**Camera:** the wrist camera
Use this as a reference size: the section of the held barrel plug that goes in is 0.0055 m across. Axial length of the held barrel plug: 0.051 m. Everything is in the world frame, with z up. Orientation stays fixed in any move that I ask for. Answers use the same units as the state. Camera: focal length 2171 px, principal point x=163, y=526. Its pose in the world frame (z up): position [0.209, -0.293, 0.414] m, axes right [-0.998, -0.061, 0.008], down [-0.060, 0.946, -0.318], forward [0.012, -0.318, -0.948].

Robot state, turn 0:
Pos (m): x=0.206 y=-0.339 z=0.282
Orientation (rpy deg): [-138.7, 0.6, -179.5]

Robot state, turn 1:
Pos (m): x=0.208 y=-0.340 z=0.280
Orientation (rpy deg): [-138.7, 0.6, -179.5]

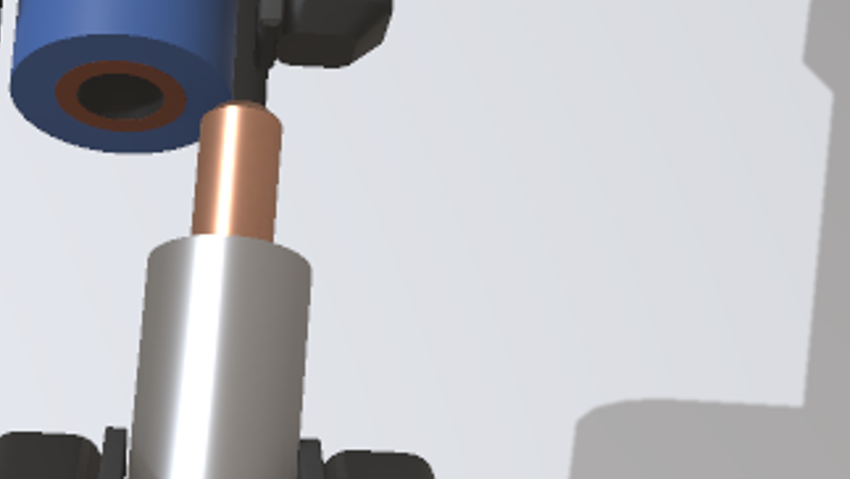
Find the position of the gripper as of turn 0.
x=0.206 y=-0.339 z=0.282
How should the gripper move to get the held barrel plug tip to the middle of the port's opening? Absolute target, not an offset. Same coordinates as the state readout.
x=0.216 y=-0.340 z=0.281
